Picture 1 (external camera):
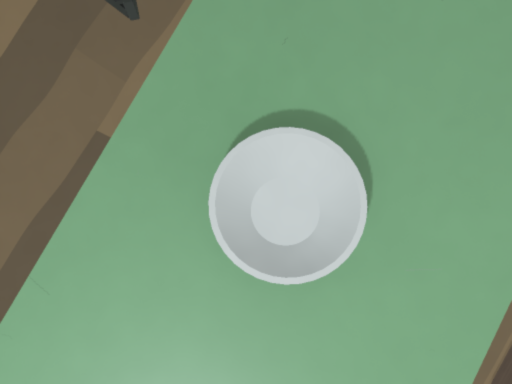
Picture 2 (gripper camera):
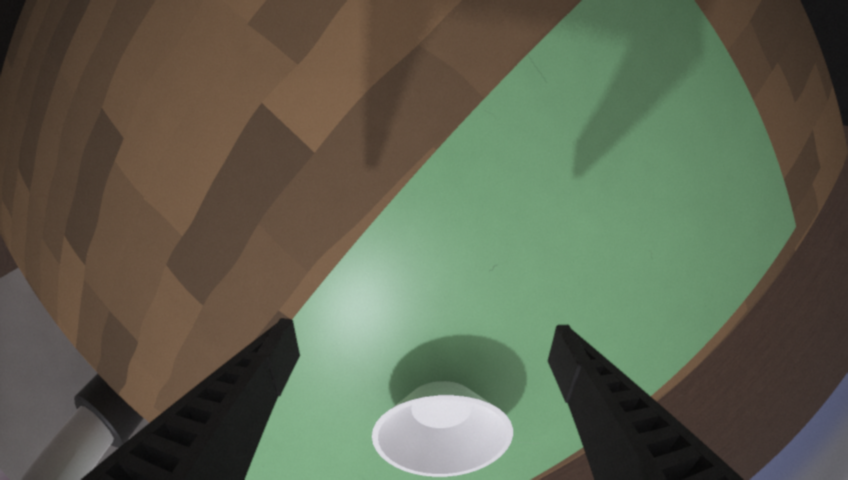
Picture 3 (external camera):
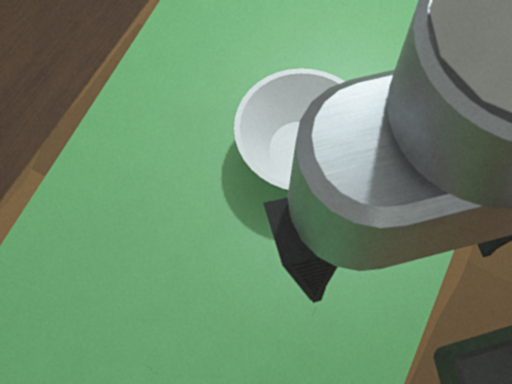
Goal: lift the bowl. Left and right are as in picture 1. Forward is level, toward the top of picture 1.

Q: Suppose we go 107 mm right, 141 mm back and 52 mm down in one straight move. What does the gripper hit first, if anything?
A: The bowl
